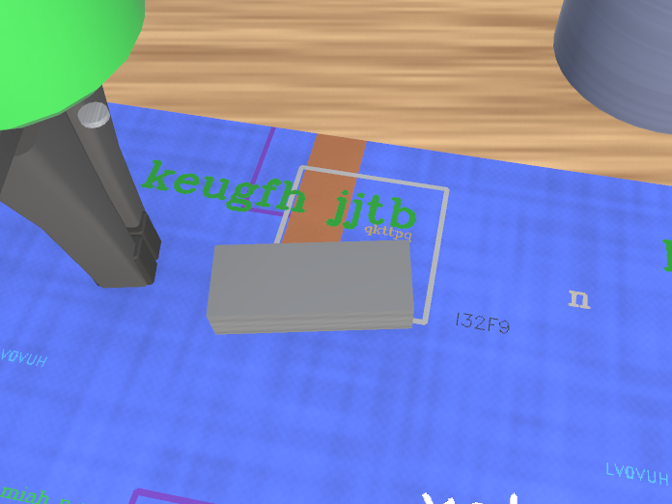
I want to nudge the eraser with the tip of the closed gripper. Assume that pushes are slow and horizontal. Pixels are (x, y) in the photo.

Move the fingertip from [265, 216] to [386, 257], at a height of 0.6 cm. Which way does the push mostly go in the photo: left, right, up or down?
right

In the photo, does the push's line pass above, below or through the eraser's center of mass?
Above it

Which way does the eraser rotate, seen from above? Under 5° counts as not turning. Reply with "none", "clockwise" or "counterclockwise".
clockwise
